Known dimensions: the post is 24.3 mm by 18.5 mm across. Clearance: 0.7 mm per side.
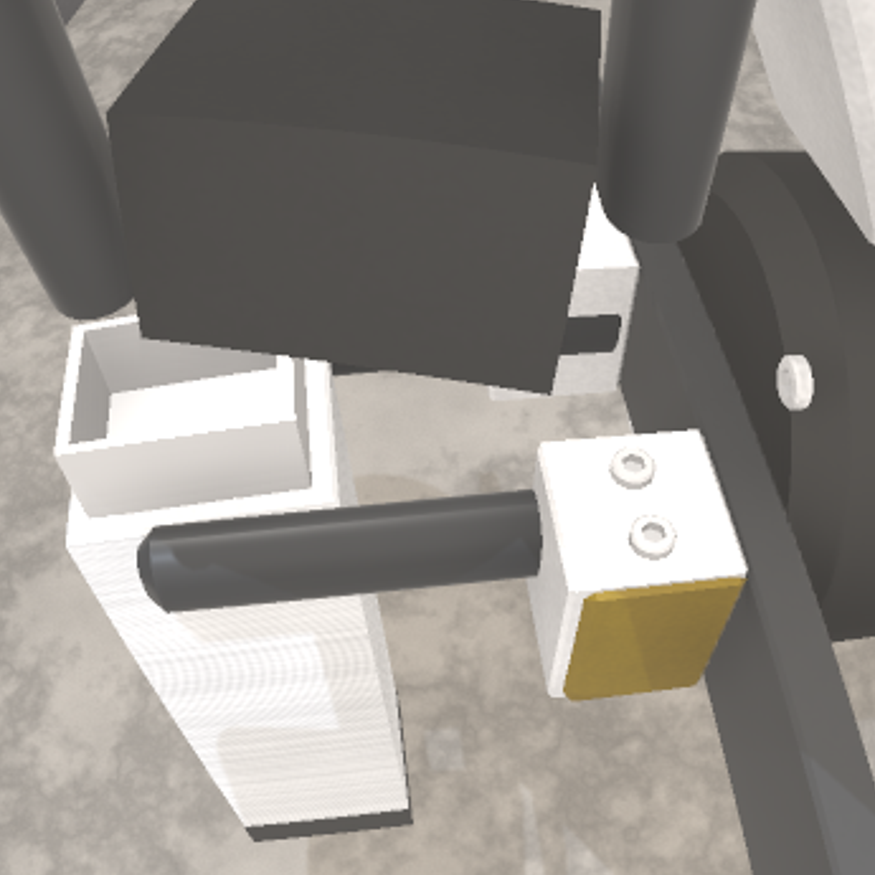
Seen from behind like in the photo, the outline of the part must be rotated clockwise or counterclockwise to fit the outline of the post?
counterclockwise
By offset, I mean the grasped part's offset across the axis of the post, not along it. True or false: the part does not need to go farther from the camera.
False
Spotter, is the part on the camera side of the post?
Yes
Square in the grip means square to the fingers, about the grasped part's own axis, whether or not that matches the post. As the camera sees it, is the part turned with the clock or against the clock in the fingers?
with
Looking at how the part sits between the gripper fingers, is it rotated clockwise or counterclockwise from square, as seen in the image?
Clockwise
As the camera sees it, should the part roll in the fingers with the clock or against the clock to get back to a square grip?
against the clock
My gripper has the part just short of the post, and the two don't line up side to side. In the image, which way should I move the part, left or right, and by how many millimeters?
Left, 18.8 mm
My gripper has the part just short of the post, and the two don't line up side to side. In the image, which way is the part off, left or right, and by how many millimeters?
Right, 18.8 mm
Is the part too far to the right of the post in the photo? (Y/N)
Y
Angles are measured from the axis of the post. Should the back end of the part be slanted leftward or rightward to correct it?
It should be slanted leftward.
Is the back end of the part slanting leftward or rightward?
It slants rightward.
